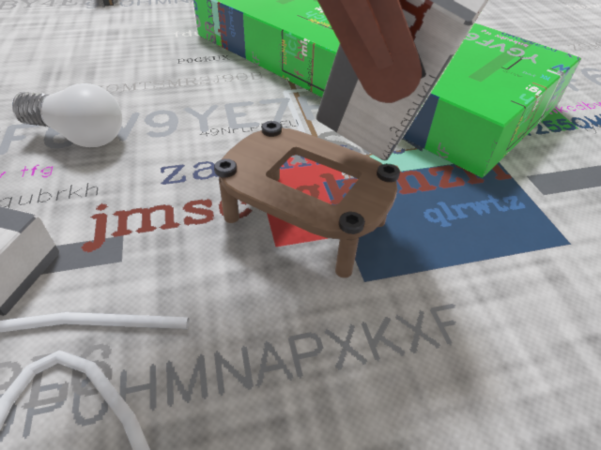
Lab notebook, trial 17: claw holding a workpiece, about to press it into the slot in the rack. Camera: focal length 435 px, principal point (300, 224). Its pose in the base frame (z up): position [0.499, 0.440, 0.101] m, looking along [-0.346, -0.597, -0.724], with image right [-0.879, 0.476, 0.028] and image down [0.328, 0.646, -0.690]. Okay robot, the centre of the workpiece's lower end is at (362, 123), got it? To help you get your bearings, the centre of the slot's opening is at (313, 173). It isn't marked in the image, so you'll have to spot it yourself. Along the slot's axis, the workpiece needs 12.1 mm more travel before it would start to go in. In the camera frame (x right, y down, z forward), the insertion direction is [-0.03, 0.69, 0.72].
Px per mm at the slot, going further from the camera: 2.2
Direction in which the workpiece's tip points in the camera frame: [-0.18, 0.44, 0.88]
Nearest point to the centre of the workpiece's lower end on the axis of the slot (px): (316, 139)
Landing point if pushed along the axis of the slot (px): (357, 157)

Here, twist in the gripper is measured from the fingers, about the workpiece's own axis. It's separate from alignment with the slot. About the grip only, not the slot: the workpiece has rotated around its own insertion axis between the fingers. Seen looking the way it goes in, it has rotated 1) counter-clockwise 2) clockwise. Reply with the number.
2

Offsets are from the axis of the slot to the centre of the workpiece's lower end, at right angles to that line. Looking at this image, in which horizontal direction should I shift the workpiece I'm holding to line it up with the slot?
To the left.

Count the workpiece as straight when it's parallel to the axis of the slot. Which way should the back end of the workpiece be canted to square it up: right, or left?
It should be canted left.

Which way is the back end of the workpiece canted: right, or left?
It's canted right.

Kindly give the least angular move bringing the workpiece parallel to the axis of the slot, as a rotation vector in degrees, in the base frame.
[19, 0, 0]

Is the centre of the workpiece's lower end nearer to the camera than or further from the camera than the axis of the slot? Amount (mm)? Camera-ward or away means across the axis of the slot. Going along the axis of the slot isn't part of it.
9.7 mm further

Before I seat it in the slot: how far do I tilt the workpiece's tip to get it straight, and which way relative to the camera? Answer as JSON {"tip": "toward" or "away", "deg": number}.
{"tip": "toward", "deg": 16}

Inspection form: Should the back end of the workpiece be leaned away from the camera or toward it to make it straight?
The back end should be leaned 16° away from the camera.

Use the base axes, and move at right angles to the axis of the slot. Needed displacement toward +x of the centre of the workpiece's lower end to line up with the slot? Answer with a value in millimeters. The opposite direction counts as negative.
15.6

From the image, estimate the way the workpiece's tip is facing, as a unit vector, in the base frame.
[-0.01, -0.33, -0.94]

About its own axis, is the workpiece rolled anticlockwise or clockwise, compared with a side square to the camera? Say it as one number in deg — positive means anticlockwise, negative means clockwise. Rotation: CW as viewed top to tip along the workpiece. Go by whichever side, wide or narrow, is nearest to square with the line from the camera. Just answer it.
-8
